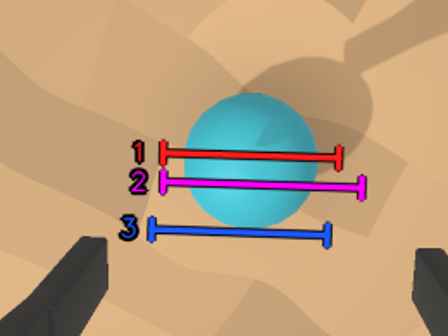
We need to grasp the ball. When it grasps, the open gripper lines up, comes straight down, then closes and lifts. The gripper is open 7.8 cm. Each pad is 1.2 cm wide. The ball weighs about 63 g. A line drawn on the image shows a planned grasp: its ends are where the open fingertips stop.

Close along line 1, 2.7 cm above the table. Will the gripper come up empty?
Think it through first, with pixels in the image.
Open fingertips: (163, 152) and (338, 158)
Way in: clear.
The fingers overlap it by 3.2 cm from their tips.
Width at the pads: 5.8 cm
Once gripped, the pads press on it head-on.
Weight: about 63 g
Center of mass: (250, 159), 0.1 cm horizontally from the middle of where it's gripped
The pads can hold that.
Answer: No
